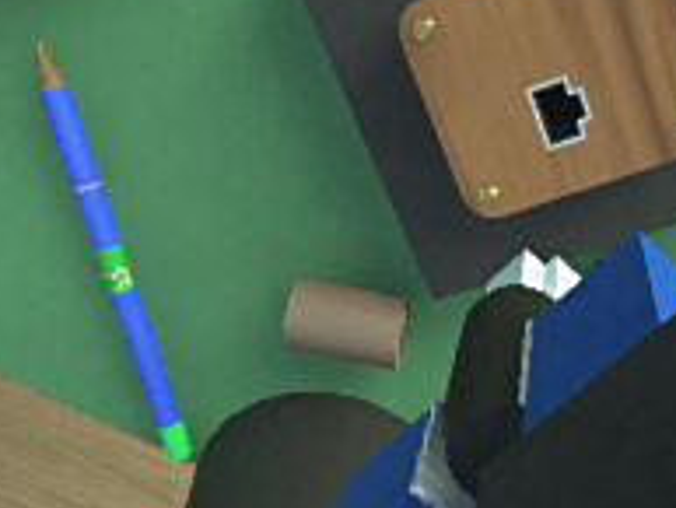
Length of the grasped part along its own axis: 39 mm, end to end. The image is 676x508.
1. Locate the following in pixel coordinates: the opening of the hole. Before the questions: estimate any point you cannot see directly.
[556, 113]
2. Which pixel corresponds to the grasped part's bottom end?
[538, 295]
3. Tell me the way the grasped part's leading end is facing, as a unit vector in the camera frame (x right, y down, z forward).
[0.08, -0.39, 0.92]
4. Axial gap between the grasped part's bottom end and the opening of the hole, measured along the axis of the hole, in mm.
Unclear when looking along the axis: roughly 69 to 89 mm. A look from the side would help.
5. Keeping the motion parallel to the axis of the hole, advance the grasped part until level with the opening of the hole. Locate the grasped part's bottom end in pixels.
[548, 143]
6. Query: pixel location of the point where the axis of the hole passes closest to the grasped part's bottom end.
[552, 249]
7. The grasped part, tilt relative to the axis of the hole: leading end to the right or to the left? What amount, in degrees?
Hard to tell from this view: probably between 11 deg left and 24 deg right. A closer look or another angle would help.
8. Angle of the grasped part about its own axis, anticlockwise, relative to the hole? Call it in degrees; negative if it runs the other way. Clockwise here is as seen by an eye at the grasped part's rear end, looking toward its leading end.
25
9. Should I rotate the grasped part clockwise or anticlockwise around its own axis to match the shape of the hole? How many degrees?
clockwise, 25 deg
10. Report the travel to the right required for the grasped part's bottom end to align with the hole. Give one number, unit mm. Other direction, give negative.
2
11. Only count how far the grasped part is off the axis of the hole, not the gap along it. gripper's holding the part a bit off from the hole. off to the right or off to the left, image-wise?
to the left
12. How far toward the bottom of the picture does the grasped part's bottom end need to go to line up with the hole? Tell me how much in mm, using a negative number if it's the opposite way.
-6
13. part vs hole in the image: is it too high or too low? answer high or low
low
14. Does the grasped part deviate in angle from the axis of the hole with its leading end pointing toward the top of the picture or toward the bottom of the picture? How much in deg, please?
Can't tell exactly from this view: somewhere between 8 deg up and 27 deg down. I'd look again from closer, or from another side.
